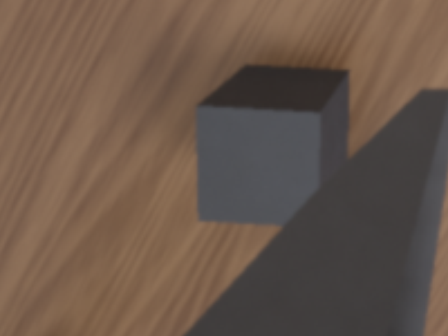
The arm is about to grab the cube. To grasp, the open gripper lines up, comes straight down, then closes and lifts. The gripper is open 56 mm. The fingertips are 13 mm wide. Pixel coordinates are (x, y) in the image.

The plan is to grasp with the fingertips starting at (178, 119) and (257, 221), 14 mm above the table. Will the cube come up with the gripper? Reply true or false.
false
